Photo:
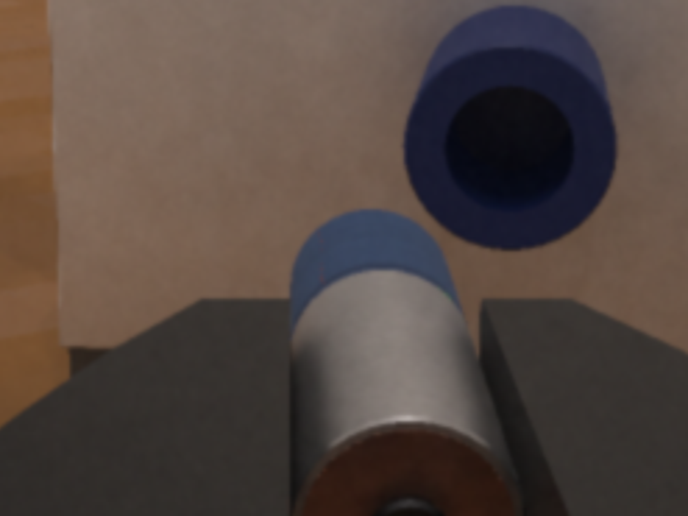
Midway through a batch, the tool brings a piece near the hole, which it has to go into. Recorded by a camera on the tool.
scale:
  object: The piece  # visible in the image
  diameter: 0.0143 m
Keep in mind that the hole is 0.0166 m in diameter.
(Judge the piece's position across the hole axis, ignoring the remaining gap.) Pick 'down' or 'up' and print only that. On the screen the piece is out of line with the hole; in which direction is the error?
up
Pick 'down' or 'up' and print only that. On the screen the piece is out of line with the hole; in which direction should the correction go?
down
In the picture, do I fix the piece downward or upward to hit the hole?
Fix it downward in the picture.
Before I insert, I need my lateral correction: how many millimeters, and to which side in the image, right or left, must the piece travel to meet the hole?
11.2 mm, right
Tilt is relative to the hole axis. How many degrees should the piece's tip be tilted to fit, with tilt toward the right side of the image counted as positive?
8°
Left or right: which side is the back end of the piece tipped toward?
Right
